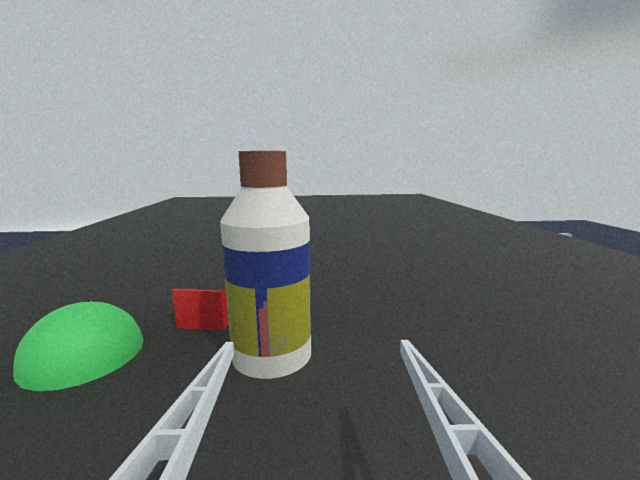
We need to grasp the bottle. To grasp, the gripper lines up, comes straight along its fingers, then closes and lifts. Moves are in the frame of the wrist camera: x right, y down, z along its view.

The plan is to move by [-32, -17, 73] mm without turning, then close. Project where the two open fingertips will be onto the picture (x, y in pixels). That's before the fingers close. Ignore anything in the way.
[212, 282] and [320, 281]

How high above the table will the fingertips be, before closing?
56 mm

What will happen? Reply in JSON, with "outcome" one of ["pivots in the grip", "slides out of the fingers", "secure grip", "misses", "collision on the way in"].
{"outcome": "secure grip"}

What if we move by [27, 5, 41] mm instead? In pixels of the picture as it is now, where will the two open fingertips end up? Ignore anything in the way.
[304, 331] and [431, 329]

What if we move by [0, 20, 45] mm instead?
[255, 358] and [380, 356]
